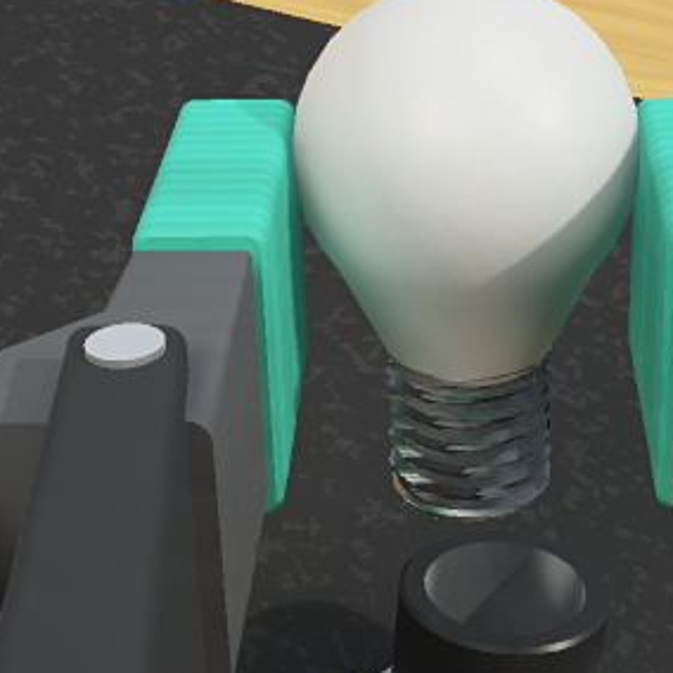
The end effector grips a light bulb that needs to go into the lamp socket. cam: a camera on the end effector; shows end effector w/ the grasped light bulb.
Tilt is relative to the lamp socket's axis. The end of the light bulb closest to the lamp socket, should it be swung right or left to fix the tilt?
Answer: It should be swung left.
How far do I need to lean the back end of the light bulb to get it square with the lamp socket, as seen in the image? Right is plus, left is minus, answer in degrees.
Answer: 6°
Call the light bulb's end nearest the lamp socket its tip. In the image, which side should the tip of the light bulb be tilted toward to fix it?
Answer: Left
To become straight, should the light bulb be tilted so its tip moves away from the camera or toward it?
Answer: It should be tilted so its tip moves toward the camera.
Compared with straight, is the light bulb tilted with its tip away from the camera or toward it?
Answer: It's tilted with its tip away from the camera.
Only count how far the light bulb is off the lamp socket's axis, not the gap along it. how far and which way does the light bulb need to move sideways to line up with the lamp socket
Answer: 4.1 mm right
